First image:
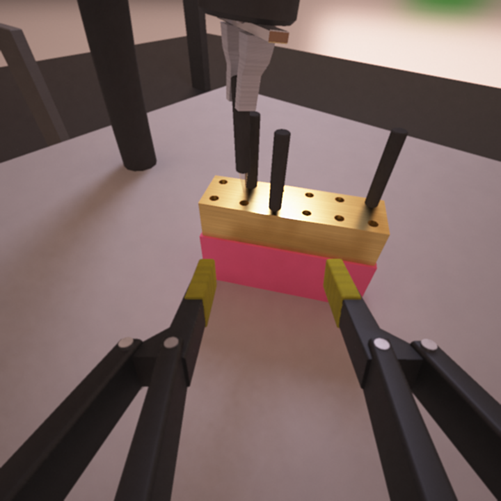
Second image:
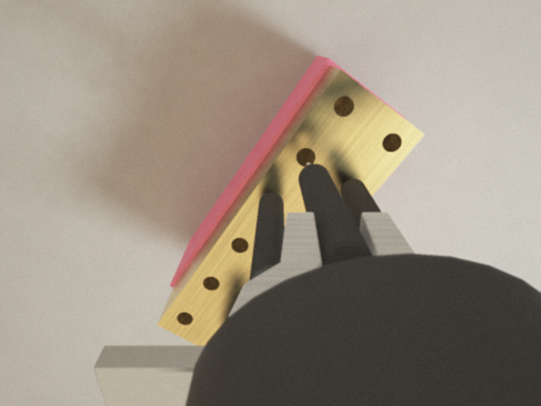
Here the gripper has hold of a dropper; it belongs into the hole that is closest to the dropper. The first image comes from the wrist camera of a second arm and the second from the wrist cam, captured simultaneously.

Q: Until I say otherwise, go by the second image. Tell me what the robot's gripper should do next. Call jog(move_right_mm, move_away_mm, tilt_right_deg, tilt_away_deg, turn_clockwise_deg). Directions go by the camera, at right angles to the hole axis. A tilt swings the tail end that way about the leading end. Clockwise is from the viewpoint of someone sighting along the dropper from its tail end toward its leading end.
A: jog(-0.5, -0.1, -2, 1, 0)
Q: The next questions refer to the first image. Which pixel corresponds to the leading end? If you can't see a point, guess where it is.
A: x=243, y=192
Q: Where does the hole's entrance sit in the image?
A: x=244, y=203
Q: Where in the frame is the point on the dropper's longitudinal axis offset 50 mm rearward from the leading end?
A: x=242, y=145
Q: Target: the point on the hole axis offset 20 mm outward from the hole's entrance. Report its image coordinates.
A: x=244, y=186
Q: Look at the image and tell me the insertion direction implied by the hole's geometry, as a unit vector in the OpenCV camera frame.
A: [-0.03, 0.71, 0.71]
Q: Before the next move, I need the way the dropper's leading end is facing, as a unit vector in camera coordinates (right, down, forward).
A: [0.00, 0.71, 0.70]
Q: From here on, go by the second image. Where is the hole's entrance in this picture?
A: x=305, y=157
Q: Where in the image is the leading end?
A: x=308, y=164
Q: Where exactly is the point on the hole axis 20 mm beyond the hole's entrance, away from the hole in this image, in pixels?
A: x=308, y=168
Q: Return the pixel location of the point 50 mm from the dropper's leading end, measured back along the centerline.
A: x=320, y=196
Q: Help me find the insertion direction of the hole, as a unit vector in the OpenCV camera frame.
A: [0.00, -0.39, 0.92]
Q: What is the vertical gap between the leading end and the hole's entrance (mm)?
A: 12 mm
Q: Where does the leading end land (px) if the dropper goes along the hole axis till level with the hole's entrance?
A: x=306, y=157
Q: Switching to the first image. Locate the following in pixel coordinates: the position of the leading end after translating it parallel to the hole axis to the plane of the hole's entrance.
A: x=243, y=202
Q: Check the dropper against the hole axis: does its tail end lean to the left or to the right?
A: Left
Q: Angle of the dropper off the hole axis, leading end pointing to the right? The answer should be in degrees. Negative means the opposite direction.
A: 2
